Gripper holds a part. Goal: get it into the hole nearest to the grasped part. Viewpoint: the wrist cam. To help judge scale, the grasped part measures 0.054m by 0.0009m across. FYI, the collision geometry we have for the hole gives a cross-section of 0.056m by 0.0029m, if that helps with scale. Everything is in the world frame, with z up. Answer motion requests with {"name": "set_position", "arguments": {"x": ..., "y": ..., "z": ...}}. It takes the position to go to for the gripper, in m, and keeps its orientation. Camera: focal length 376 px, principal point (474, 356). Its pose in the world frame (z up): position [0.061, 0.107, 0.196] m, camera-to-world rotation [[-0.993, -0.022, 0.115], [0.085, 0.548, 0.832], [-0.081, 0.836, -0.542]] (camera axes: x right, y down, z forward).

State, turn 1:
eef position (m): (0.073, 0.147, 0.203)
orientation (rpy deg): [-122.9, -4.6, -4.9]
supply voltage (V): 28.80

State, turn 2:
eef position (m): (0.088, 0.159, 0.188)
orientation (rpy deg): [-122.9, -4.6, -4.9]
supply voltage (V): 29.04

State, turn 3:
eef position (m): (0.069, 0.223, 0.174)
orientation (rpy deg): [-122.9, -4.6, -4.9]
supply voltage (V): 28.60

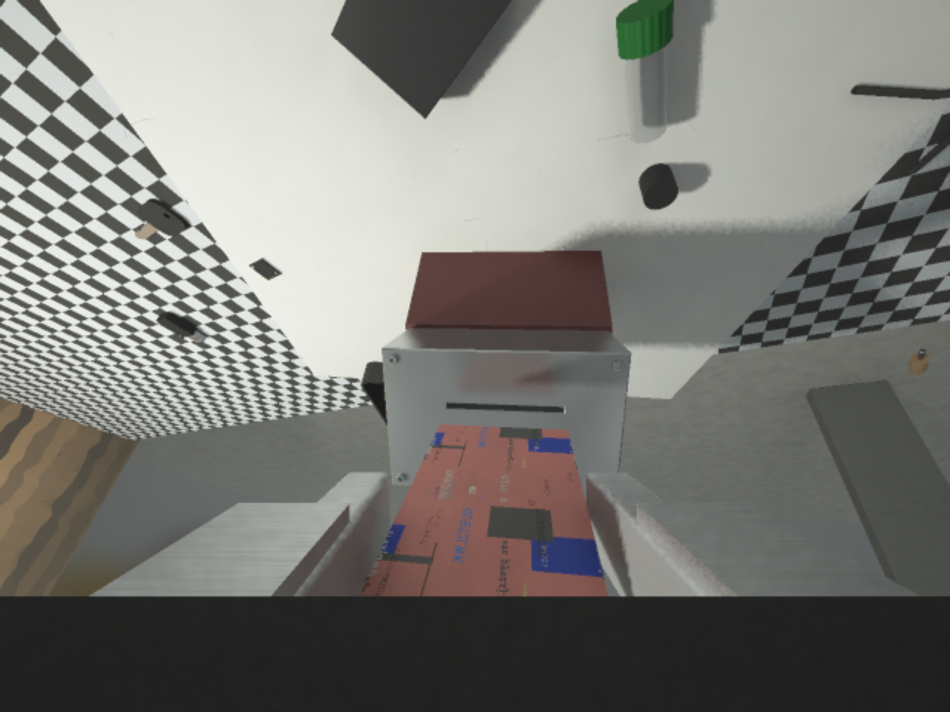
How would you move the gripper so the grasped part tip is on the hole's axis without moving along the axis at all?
{"name": "set_position", "arguments": {"x": 0.069, "y": 0.223, "z": 0.174}}

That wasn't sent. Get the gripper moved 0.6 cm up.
{"name": "set_position", "arguments": {"x": 0.069, "y": 0.223, "z": 0.180}}
